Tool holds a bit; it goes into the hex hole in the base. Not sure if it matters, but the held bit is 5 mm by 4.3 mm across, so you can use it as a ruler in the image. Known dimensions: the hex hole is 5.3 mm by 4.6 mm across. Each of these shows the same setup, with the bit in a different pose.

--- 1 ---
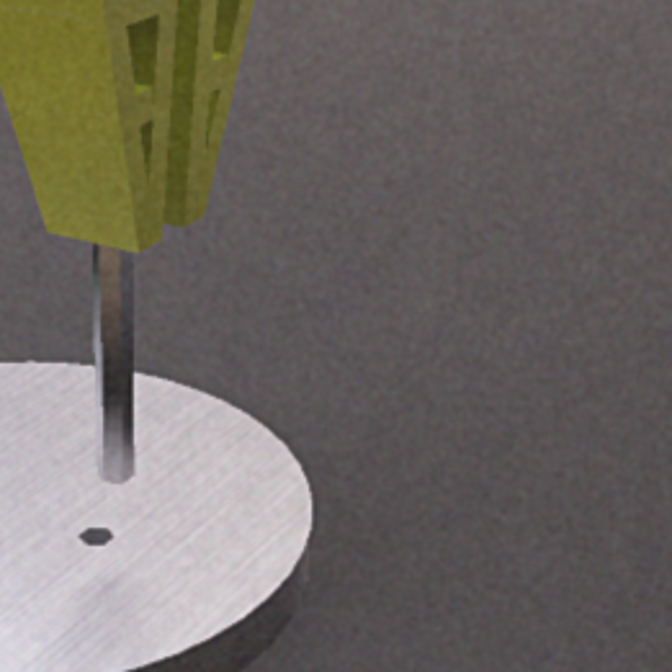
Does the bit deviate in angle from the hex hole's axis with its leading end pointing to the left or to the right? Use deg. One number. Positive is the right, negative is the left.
0
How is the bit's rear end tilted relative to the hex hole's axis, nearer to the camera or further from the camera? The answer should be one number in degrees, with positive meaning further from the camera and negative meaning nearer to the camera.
1

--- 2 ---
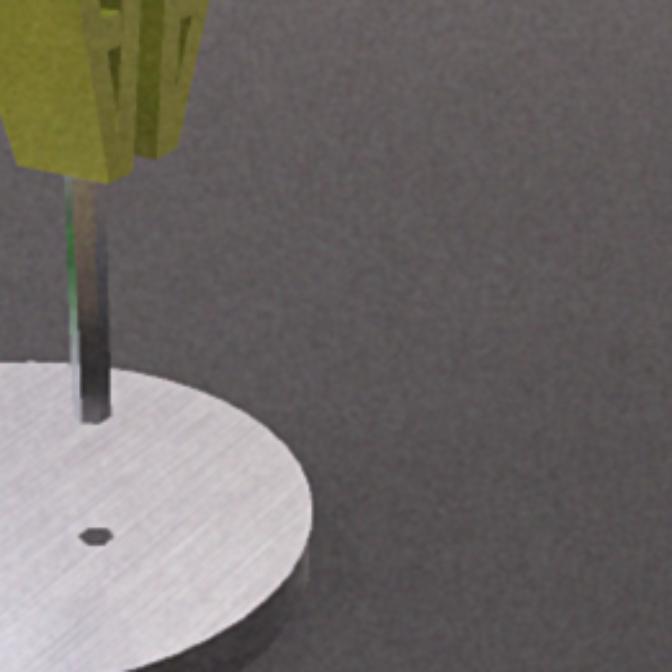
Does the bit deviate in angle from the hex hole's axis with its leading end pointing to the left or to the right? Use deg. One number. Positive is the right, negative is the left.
0
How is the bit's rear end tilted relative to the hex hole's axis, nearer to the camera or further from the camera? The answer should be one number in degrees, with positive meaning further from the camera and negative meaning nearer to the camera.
0

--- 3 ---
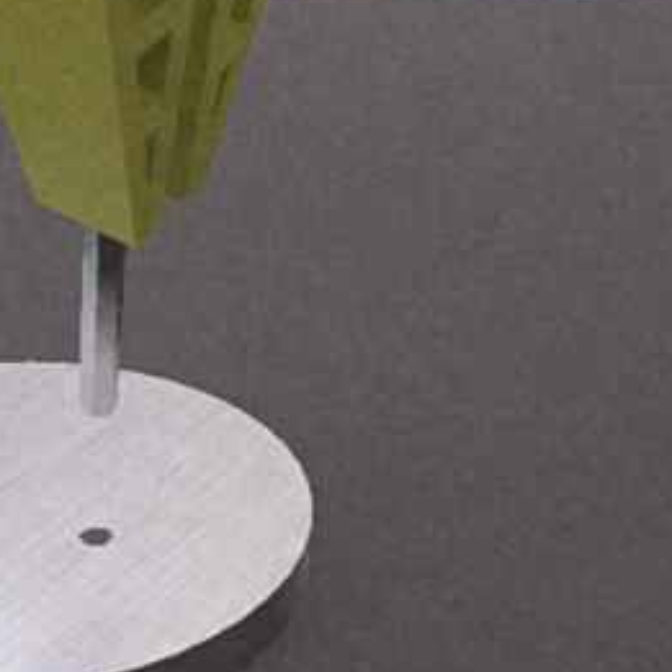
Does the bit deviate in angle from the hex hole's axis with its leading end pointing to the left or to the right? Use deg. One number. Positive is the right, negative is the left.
-3
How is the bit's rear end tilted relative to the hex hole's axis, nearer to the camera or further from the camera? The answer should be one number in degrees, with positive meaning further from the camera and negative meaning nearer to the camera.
-19

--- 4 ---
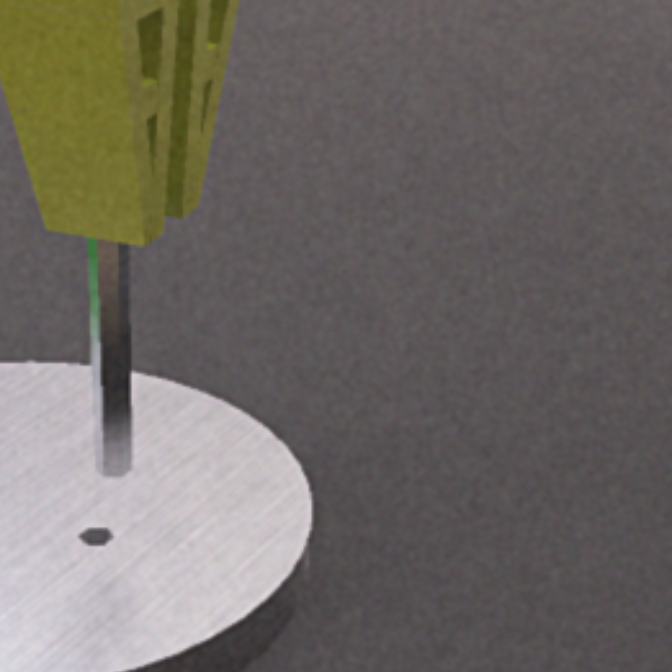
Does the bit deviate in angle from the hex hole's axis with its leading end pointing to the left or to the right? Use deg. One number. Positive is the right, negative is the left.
0
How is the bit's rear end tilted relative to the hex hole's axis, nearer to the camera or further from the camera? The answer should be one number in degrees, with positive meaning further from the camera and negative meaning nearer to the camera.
0

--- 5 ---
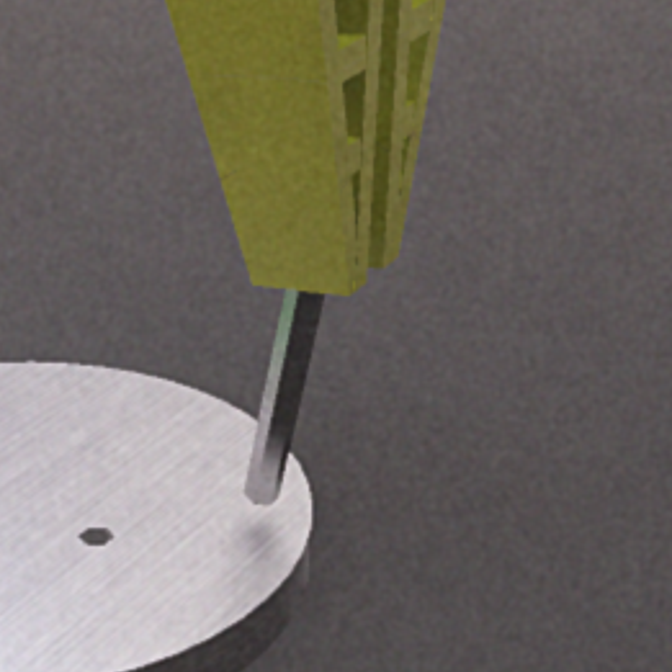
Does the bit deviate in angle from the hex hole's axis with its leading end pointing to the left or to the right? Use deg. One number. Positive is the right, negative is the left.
-8
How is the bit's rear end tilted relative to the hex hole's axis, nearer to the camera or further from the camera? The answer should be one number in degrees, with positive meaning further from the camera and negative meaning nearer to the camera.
-3

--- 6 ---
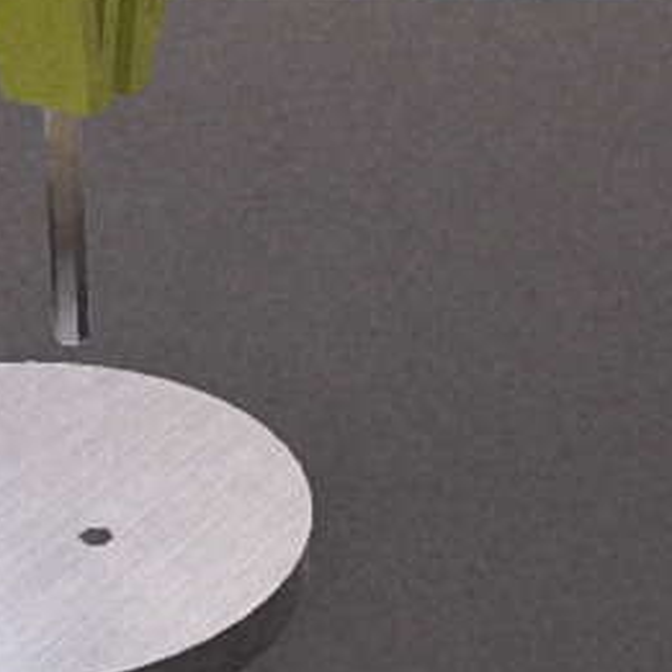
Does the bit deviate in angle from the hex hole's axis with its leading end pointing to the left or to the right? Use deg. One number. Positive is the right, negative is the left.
0
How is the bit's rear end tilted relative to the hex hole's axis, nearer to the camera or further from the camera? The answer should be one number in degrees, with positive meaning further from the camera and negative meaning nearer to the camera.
0
